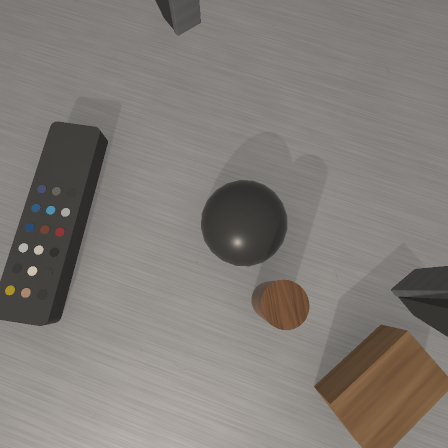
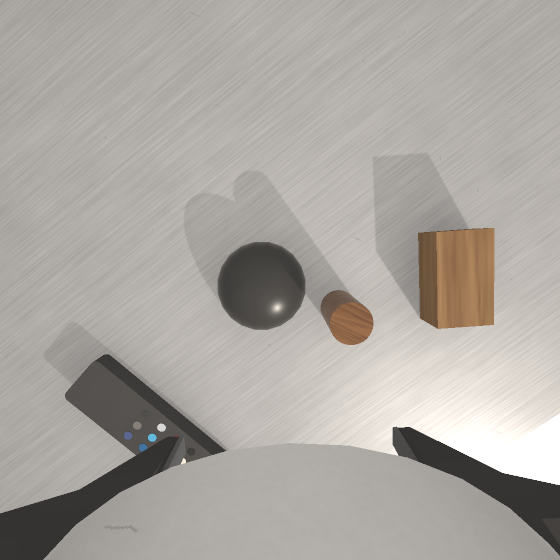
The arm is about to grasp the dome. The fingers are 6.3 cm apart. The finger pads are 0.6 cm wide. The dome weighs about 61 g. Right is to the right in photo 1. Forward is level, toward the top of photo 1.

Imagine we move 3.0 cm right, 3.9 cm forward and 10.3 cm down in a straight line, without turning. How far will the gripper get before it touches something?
All the way
